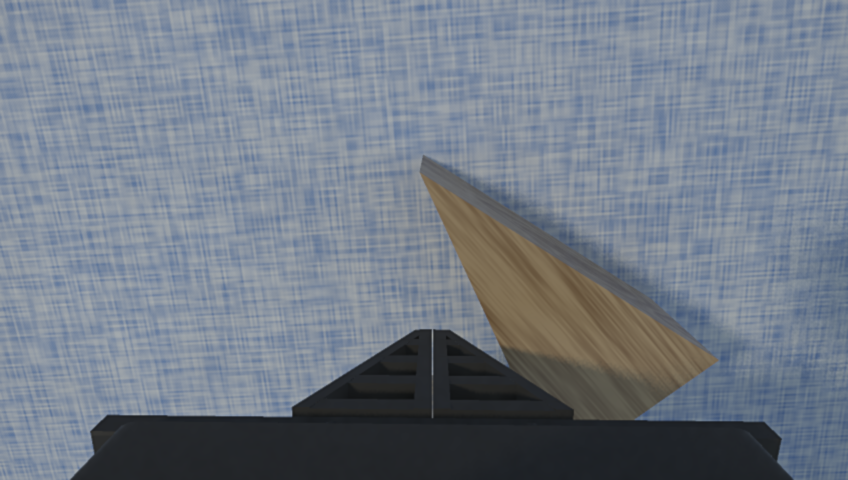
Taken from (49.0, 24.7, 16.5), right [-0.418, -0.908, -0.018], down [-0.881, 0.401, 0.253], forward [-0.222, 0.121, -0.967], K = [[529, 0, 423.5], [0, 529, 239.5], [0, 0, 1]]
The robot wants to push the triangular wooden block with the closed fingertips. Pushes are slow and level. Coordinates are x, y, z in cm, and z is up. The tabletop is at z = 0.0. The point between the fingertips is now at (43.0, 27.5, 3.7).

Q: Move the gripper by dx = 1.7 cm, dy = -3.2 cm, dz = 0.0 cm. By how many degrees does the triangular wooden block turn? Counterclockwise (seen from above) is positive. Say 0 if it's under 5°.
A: -34

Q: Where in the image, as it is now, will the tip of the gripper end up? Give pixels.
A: (519, 255)

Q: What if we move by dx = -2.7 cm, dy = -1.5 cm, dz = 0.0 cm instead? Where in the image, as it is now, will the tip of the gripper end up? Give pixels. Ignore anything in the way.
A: (523, 418)

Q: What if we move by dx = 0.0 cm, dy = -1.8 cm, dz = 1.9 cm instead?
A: (504, 367)
